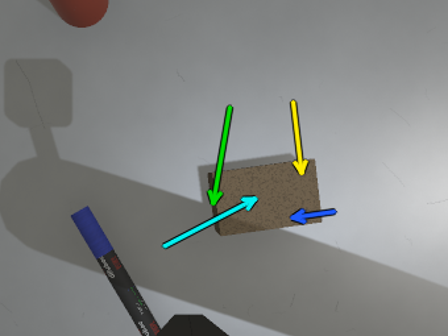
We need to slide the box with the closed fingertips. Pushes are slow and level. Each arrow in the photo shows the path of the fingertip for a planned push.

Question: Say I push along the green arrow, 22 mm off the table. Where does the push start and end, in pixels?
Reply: From (229, 107) to (213, 202)

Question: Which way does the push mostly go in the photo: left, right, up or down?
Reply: down

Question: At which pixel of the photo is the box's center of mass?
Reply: (261, 196)

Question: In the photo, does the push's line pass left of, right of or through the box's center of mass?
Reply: Left of it

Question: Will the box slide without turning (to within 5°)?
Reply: No.
